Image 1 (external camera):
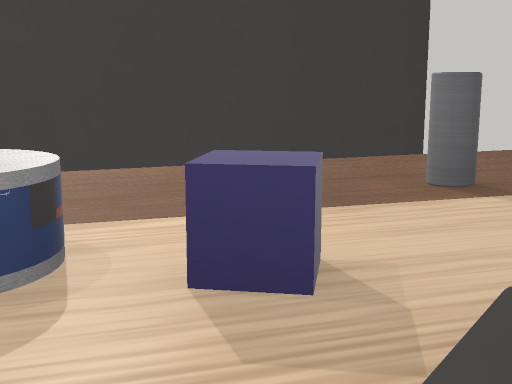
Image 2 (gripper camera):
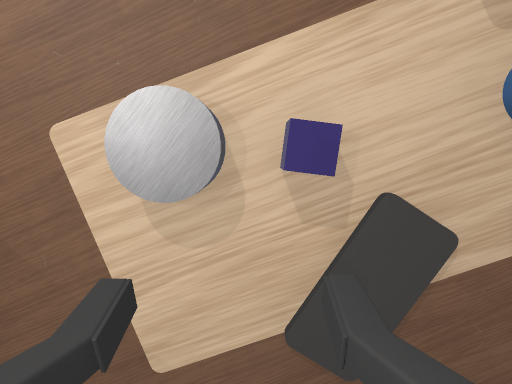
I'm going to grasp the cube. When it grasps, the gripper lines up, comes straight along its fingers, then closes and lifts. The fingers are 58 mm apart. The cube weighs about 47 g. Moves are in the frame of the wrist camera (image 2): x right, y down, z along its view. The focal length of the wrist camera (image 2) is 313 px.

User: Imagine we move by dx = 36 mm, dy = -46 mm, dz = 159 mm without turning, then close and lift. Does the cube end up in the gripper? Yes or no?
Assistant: No
